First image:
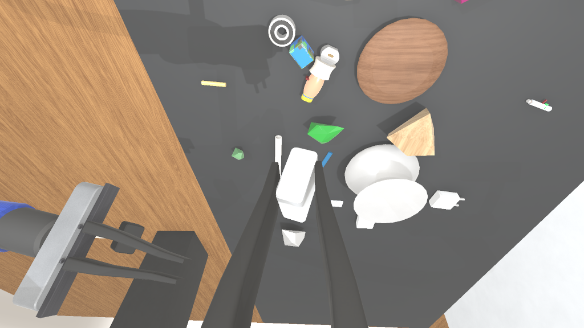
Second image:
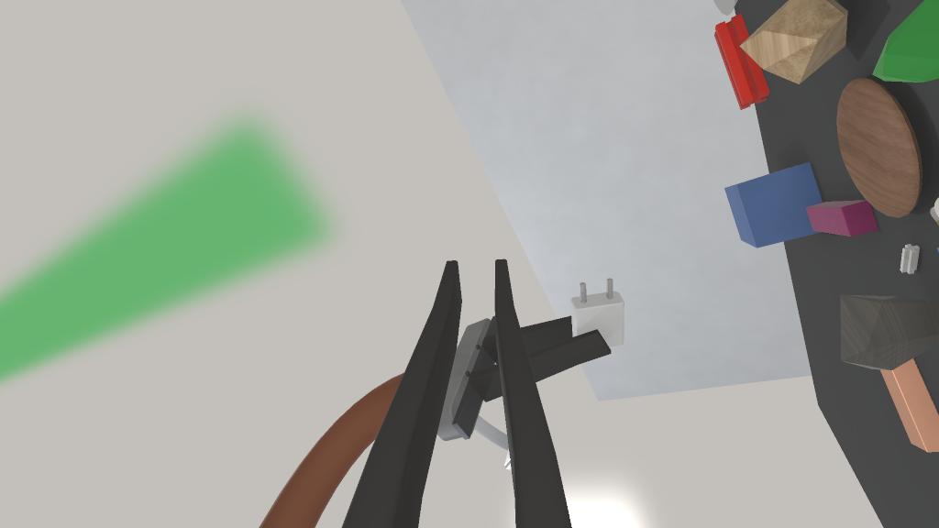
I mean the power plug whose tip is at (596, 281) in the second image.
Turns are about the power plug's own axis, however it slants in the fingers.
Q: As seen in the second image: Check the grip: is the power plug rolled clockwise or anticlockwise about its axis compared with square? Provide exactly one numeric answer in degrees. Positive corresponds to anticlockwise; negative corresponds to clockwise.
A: 17
